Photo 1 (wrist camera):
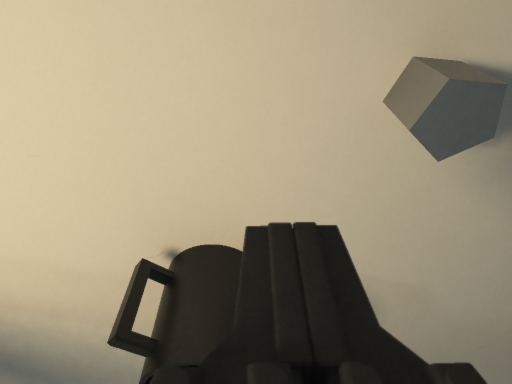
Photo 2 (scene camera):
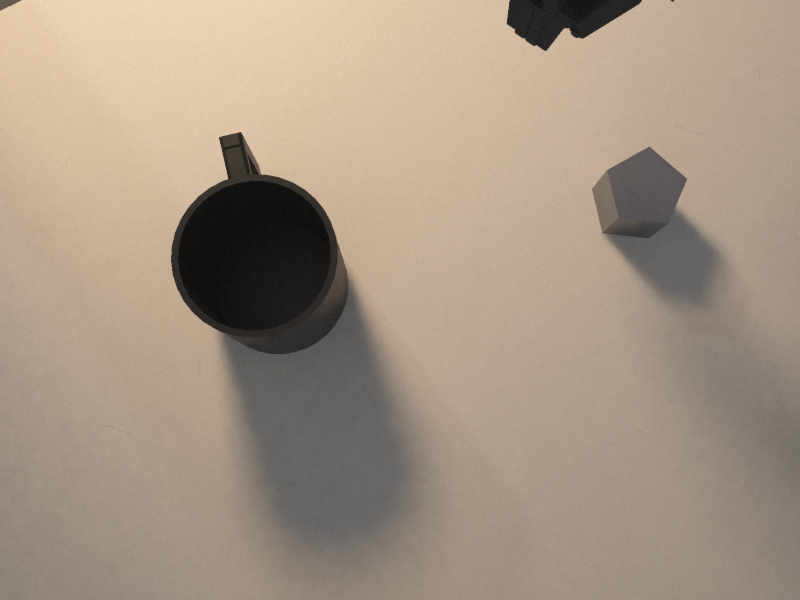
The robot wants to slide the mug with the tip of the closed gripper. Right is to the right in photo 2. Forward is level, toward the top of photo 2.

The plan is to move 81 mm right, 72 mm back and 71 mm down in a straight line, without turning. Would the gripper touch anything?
No.
